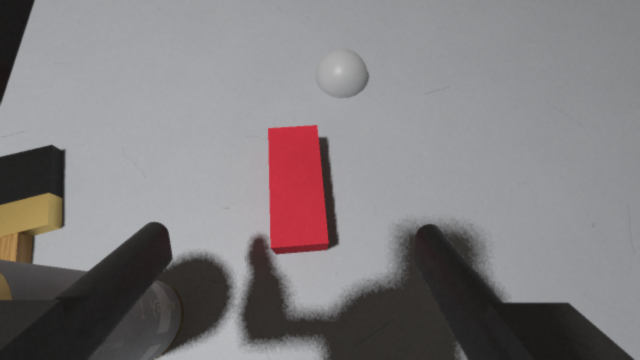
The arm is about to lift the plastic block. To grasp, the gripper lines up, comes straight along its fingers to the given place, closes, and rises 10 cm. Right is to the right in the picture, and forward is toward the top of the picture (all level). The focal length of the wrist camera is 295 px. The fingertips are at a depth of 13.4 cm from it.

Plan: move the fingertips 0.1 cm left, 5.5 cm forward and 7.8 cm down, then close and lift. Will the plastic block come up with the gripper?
Yes
